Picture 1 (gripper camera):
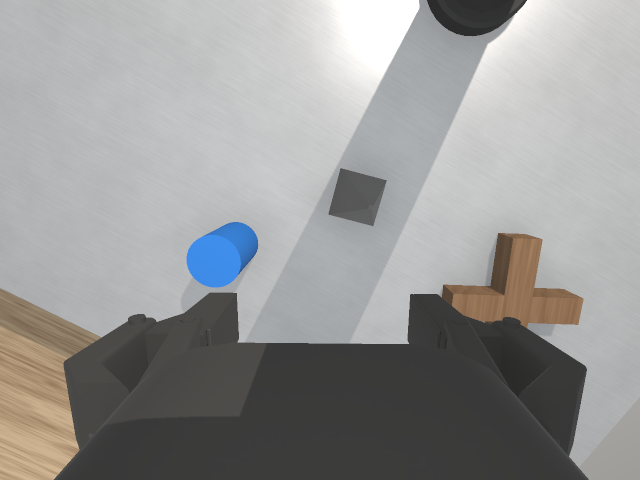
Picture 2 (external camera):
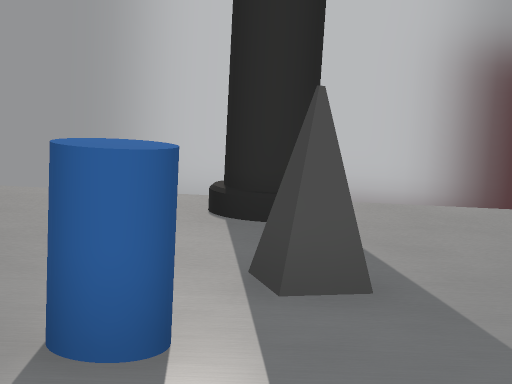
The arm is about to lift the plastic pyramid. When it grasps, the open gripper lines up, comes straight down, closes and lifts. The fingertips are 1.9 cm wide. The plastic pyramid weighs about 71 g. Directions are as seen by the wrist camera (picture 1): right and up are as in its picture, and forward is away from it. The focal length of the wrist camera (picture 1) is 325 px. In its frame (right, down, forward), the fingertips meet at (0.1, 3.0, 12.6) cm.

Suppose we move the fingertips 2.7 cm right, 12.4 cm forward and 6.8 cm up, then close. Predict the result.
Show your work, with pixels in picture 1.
Open fingertips: (314, 189) and (400, 189)
Their height above the table: 7.7 cm
Way in: clear.
The fingers overlap it by 1.8 cm from their tips.
Width at the pads: 1.3 cm
Once gripped, the pads press on it about 20° from head-on.
Weight: about 71 g
Center of mass: (359, 199), 0.4 cm horizontally from the middle of where it's gripped
The pads can hold that.
Answer: It's held firmly, and lifts cleanly.

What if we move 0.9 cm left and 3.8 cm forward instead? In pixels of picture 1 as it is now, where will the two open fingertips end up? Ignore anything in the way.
(239, 298) and (370, 299)
